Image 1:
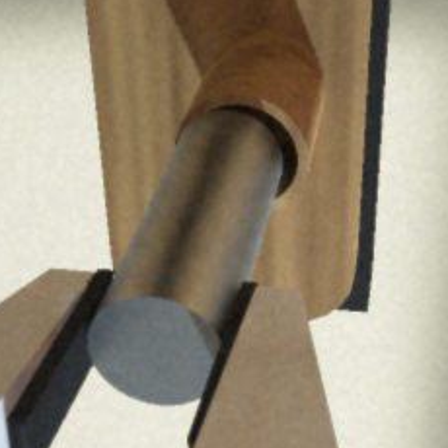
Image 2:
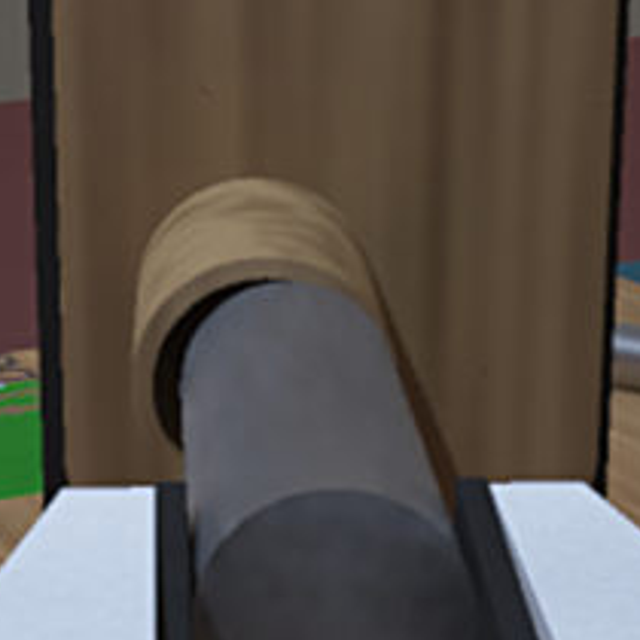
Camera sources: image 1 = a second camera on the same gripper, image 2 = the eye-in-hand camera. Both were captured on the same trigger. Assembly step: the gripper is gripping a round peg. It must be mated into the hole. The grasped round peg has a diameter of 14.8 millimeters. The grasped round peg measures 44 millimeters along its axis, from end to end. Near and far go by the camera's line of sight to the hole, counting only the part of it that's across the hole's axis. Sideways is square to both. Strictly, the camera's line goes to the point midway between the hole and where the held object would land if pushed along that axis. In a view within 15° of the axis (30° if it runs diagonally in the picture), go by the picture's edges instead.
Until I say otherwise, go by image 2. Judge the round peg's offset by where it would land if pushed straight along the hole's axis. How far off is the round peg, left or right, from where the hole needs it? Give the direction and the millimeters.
1.6 mm right

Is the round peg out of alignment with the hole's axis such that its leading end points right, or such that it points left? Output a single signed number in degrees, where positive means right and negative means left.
-1

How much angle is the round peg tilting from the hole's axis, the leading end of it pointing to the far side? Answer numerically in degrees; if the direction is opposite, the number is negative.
1
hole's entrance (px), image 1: (241, 157)
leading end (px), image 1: (229, 159)
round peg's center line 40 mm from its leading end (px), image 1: (164, 330)
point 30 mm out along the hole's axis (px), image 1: (201, 272)
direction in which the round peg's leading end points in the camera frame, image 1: [0.06, -0.60, 0.80]
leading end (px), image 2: (287, 384)
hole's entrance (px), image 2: (264, 386)
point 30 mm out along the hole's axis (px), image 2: (281, 544)
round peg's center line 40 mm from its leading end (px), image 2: (328, 595)
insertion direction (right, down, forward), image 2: [0.04, -0.30, 0.95]
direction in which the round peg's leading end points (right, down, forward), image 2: [0.02, -0.28, 0.96]
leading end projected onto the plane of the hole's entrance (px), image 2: (287, 383)
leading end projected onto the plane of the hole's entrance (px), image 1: (230, 157)

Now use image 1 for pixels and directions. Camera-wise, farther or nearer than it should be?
Farther

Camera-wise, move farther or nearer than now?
Nearer
